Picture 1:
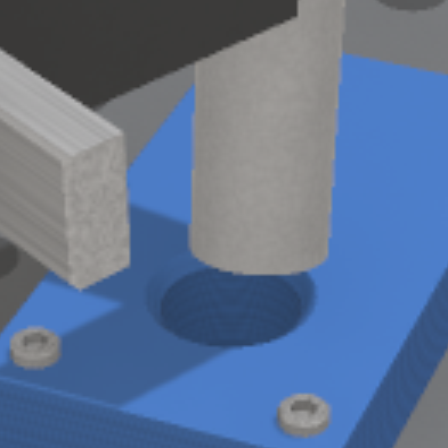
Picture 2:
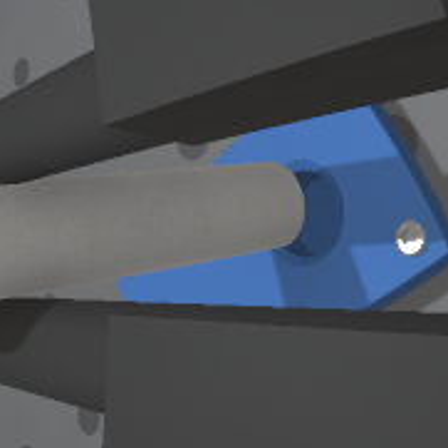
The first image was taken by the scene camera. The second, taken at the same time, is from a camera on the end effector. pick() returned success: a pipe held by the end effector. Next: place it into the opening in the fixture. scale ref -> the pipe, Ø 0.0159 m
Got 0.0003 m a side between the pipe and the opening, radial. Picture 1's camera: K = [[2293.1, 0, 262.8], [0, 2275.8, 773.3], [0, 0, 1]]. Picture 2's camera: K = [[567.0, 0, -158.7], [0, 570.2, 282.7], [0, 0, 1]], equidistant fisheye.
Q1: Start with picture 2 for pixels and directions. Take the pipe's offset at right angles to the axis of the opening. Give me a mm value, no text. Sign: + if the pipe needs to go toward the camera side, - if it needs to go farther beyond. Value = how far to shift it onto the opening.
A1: 3.4
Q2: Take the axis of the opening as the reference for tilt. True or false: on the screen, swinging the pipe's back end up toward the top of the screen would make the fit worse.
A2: False
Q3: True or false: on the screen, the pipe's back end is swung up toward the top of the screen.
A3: False
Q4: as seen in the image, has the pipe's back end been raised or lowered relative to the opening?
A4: it's been lowered.
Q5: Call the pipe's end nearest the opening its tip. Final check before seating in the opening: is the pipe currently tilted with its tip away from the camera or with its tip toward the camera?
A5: It is tilted with its tip 9° toward the camera.
